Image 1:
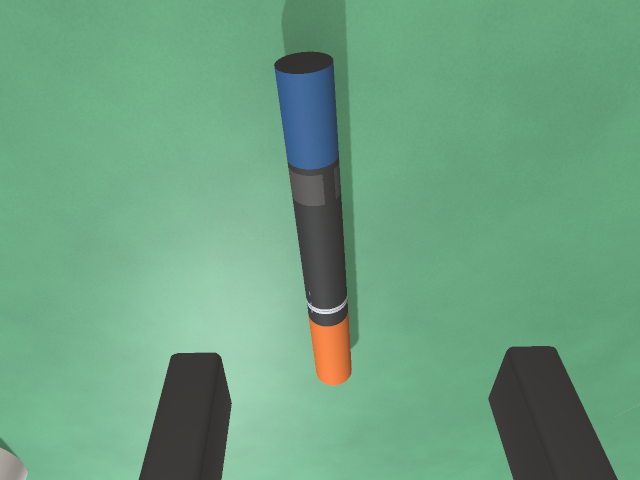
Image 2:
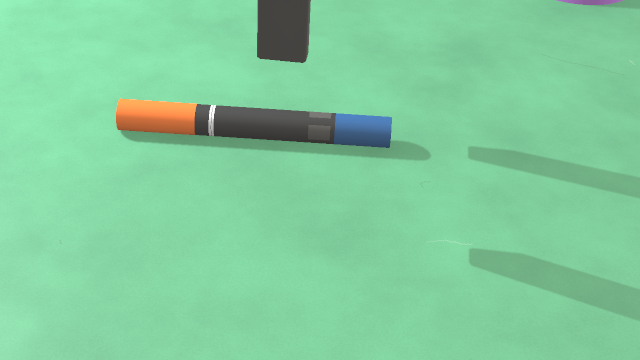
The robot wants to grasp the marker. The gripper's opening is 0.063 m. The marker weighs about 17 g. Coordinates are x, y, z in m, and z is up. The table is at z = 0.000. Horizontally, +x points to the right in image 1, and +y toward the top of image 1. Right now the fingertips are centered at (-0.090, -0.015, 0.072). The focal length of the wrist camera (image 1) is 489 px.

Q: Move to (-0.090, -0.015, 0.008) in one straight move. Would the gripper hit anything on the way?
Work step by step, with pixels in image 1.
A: Path of the gripper's tip: (361, 375) to (346, 211)
Height above the table: 0.072 m to 0.008 m
Nothing is in the way.
Answer: No
